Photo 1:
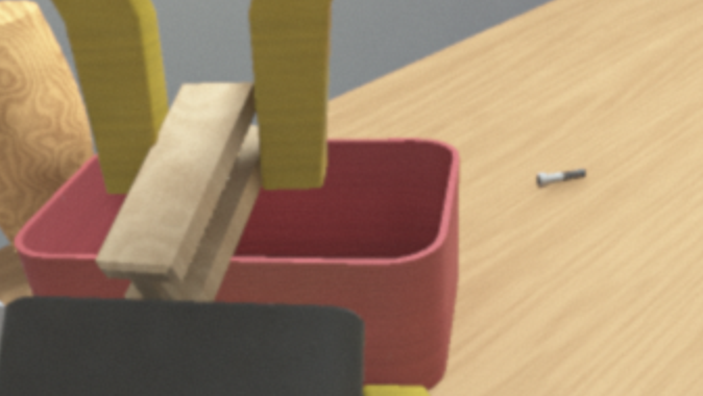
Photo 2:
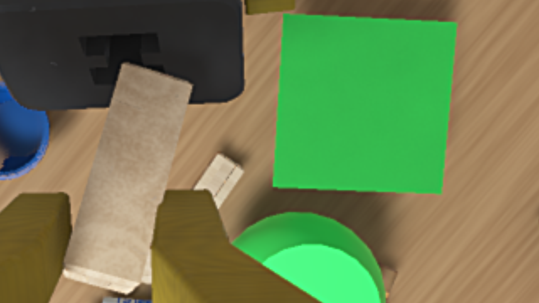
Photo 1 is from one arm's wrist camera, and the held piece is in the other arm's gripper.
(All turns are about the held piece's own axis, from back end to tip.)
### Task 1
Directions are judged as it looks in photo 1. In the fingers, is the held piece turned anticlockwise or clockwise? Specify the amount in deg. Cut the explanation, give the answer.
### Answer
Anticlockwise, 12°
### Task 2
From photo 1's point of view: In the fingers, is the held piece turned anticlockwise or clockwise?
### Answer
Anticlockwise
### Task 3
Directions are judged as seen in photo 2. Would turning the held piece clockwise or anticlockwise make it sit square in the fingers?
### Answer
Anticlockwise
